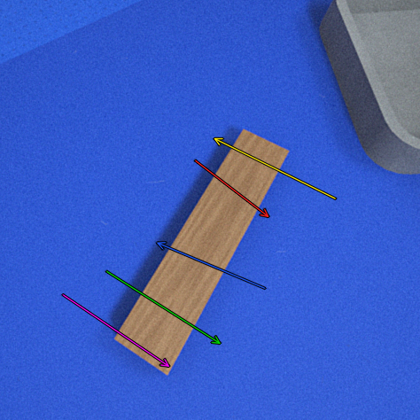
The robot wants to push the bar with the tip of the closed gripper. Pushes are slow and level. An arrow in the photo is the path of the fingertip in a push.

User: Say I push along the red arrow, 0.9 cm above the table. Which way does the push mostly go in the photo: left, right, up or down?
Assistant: right

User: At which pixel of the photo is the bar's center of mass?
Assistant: [208, 239]

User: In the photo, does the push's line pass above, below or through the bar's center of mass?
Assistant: Above it

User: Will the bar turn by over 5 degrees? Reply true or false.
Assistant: true
